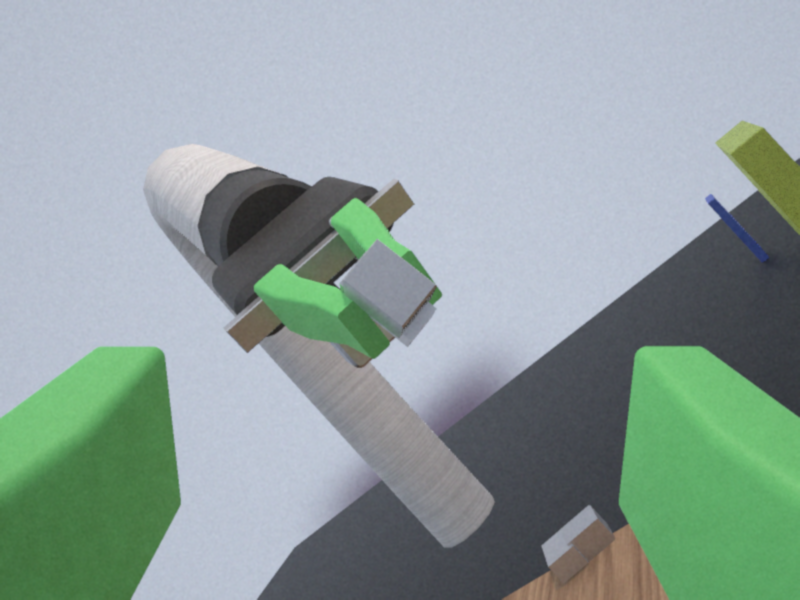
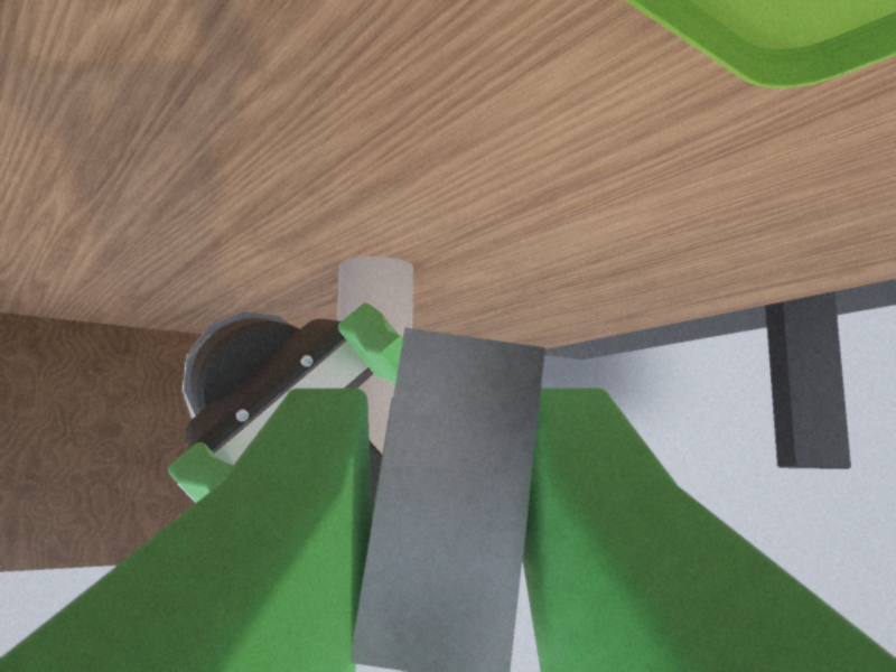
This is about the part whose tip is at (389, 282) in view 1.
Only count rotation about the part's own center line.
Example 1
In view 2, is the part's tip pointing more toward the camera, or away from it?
Away

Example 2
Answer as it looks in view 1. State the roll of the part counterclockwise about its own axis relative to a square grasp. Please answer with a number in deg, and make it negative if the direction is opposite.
8

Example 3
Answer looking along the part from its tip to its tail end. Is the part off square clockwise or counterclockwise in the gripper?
Counterclockwise

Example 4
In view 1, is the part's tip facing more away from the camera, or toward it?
Toward

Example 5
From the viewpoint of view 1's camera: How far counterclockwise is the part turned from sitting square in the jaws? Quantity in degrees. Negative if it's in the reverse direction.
8
